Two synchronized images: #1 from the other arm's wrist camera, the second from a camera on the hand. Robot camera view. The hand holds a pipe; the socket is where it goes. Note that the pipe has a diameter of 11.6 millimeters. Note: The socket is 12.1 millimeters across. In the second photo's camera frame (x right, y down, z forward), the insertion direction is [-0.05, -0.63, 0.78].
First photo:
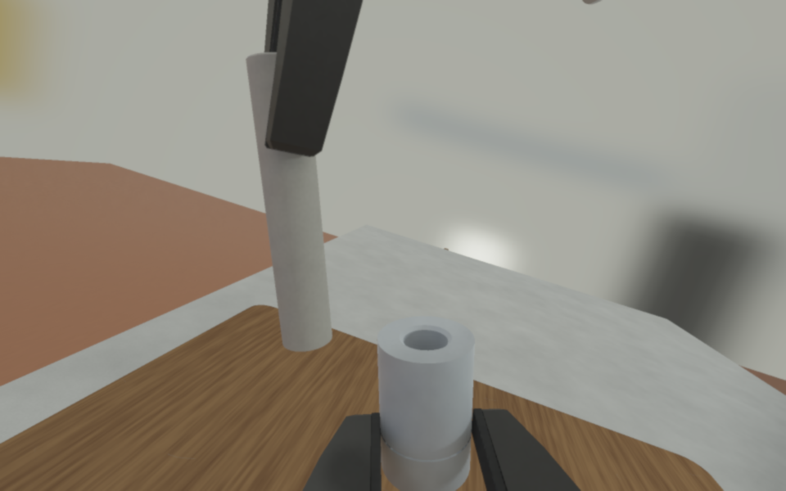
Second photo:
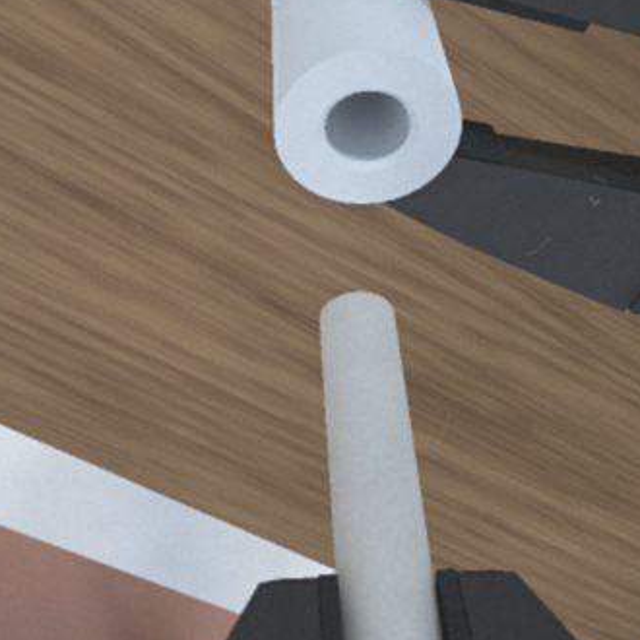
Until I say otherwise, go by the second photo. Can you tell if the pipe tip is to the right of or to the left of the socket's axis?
left
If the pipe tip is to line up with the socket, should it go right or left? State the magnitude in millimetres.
5.1 mm right
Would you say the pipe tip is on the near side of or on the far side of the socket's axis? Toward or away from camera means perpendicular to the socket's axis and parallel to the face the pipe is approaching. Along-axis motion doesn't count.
far side
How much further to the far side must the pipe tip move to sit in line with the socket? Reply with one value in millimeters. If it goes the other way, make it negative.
-30.6
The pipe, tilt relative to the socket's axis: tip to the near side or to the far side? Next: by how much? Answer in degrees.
1° to the near side
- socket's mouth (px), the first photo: (425, 336)
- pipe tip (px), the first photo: (307, 338)
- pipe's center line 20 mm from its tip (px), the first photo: (298, 258)
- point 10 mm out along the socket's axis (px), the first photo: (425, 302)
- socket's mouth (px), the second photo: (368, 131)
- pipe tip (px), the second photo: (356, 317)
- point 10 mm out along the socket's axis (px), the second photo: (375, 175)
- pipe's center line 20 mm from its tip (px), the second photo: (368, 427)
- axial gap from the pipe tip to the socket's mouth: 6.1 mm
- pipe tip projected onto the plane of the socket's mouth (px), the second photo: (353, 289)
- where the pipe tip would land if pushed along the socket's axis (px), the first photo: (309, 361)
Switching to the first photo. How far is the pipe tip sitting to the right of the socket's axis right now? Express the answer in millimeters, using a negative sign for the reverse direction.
-29.7
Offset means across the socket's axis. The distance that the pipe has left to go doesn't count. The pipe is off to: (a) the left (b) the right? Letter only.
a
